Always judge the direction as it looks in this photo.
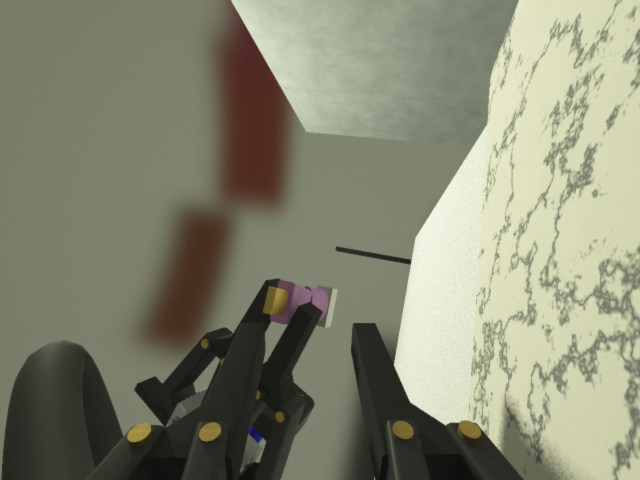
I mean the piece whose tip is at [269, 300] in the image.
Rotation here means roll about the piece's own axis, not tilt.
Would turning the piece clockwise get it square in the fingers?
Yes
